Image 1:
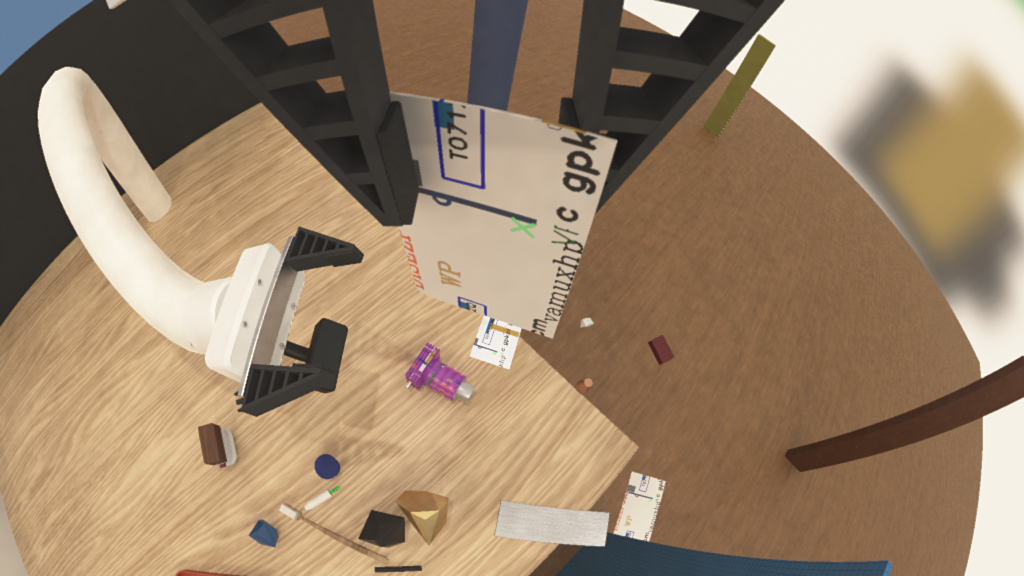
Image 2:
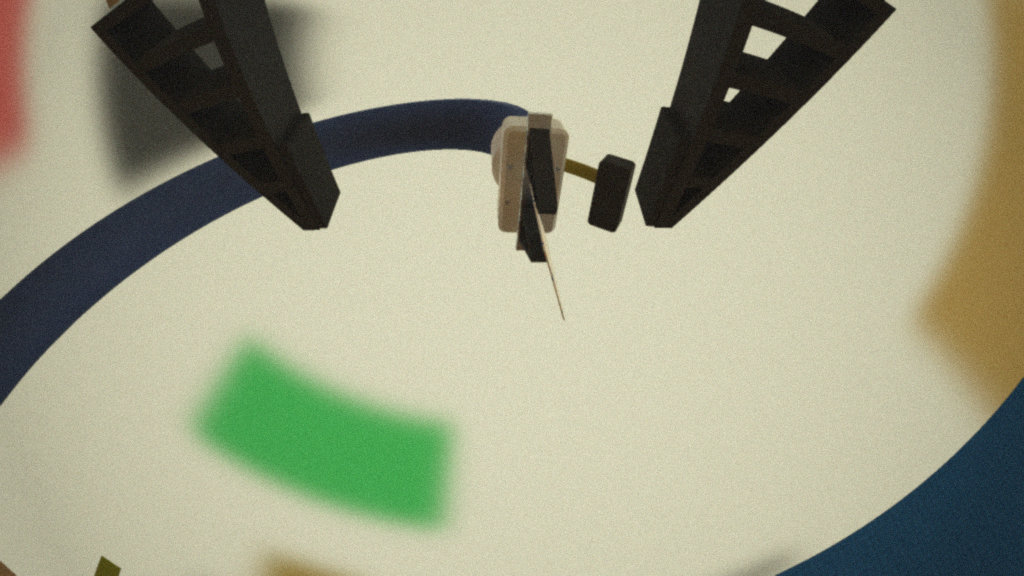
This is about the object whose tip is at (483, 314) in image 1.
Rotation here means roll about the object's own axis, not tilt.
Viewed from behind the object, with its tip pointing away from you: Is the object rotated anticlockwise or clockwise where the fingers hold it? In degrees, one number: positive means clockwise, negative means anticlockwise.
+20
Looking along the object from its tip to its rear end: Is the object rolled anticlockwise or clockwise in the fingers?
Anticlockwise
